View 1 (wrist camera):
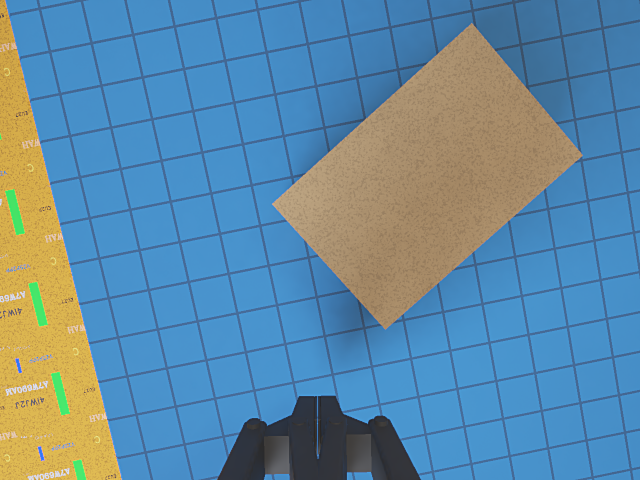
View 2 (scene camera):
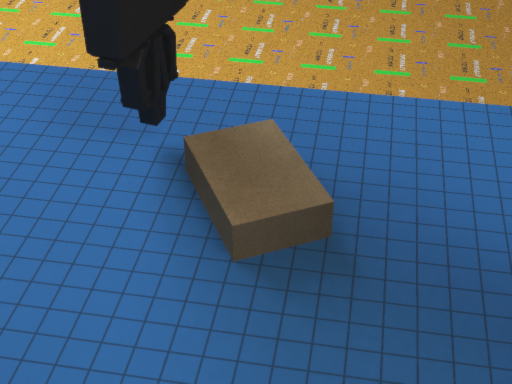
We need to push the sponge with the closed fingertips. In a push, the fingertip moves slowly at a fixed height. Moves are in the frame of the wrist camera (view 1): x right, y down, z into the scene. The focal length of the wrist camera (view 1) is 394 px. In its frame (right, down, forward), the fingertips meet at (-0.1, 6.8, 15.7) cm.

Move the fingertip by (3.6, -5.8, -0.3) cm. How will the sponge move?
It slides, and turns counterclockwise by about 10° (seen from above).

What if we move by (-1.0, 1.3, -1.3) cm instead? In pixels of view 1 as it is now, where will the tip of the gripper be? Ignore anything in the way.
(289, 464)
